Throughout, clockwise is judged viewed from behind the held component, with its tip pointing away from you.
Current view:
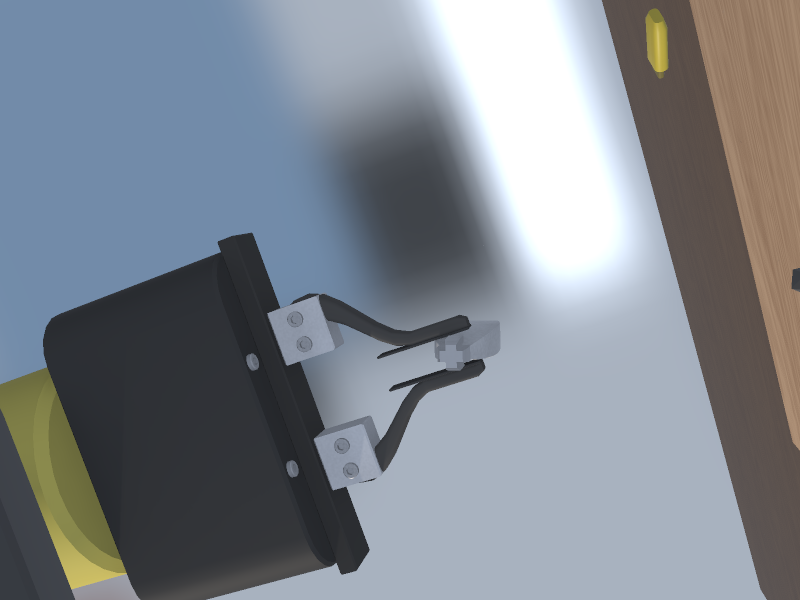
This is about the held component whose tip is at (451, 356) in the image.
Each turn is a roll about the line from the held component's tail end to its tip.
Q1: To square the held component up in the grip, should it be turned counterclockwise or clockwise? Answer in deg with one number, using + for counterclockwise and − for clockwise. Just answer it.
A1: -17.9
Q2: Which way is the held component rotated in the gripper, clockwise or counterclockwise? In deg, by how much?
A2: counterclockwise, 17.9 degrees
